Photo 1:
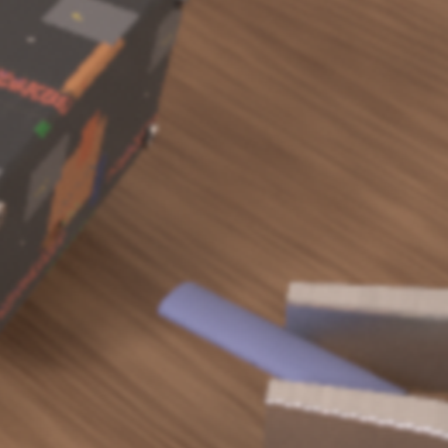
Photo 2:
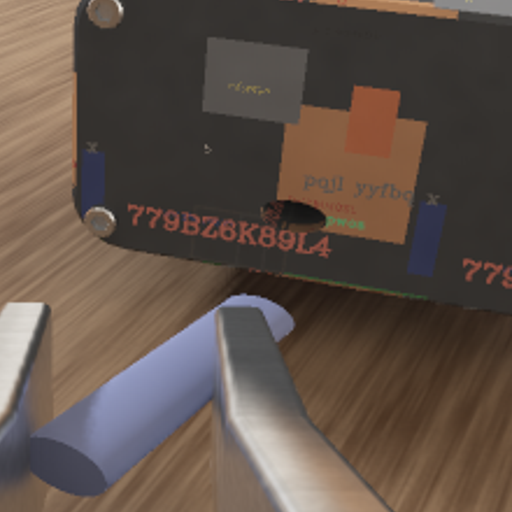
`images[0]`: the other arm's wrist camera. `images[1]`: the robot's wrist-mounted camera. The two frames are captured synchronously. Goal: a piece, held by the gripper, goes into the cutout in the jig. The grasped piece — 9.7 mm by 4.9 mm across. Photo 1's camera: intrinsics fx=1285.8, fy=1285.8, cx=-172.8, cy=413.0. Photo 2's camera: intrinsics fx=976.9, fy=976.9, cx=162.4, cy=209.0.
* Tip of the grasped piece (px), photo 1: [176, 298]
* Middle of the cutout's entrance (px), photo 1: [52, 236]
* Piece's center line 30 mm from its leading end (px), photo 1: [316, 372]
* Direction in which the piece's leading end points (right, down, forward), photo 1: [-0.63, -0.47, 0.61]
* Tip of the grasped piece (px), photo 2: [258, 315]
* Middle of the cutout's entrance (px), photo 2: [293, 216]
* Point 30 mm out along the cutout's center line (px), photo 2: [262, 324]
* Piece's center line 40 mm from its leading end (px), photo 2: [87, 446]
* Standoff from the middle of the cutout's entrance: 26.3 mm
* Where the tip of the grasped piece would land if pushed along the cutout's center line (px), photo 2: [286, 222]
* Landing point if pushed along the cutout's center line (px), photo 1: [49, 243]
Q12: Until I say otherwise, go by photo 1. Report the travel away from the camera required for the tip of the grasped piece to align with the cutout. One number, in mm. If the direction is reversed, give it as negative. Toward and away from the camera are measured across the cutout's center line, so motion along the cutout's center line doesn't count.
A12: -0.2
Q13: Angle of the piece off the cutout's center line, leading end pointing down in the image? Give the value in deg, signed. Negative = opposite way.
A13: -3.7
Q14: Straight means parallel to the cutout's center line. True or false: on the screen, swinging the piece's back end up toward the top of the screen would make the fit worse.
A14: False
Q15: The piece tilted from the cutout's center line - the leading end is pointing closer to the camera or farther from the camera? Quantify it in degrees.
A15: Farther, 18.6 degrees
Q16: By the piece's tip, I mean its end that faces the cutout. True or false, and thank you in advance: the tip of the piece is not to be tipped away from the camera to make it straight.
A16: True
